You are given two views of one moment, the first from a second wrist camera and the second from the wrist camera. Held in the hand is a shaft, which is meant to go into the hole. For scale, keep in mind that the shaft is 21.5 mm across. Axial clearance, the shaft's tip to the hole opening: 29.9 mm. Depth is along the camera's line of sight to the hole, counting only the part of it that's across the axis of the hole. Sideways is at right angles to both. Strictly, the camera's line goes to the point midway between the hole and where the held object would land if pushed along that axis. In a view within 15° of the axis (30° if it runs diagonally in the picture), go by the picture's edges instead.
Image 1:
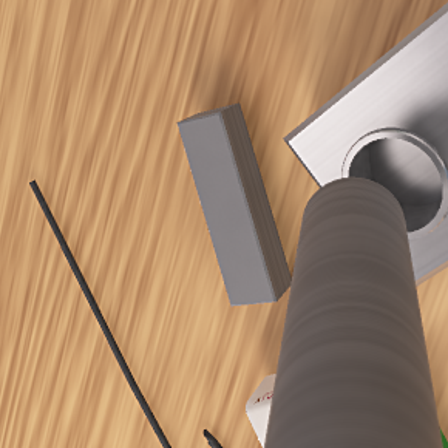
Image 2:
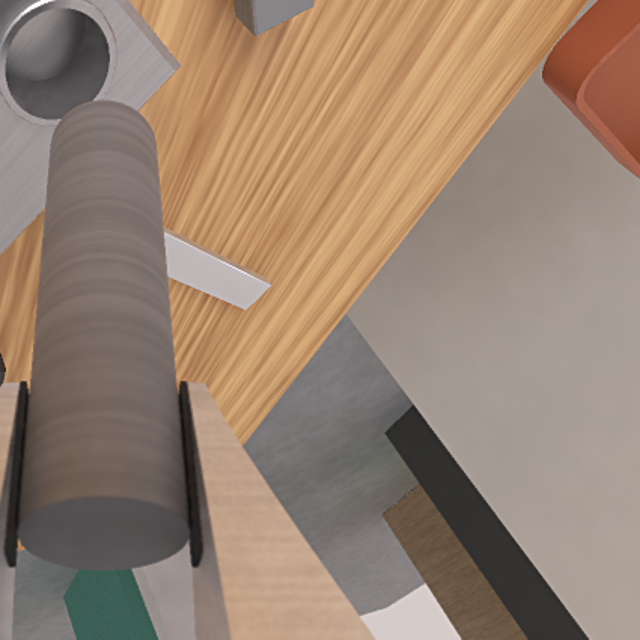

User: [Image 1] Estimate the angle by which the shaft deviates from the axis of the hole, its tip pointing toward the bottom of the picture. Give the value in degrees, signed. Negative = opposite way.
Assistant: -2
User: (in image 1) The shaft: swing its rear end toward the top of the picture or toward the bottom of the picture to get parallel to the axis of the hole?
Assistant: up
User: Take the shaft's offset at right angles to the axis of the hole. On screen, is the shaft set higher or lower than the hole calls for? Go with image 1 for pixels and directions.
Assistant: higher
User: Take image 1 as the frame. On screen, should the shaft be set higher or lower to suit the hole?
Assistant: lower
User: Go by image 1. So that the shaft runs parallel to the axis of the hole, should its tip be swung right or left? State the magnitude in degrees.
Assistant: 19° right
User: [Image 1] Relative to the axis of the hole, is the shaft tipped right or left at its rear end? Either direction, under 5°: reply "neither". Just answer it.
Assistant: right
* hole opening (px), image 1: (393, 185)
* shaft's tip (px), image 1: (353, 226)
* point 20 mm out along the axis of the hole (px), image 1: (369, 217)
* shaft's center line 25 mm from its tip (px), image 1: (353, 296)
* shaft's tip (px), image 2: (103, 152)
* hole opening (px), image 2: (58, 67)
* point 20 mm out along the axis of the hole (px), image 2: (86, 116)
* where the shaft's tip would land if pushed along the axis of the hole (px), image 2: (60, 76)
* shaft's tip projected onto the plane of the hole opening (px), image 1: (392, 177)
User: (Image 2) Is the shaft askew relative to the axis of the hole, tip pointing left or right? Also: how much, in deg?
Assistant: 16° right
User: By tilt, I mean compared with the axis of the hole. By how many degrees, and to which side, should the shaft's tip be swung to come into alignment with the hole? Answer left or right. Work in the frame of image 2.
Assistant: 16 degrees, left
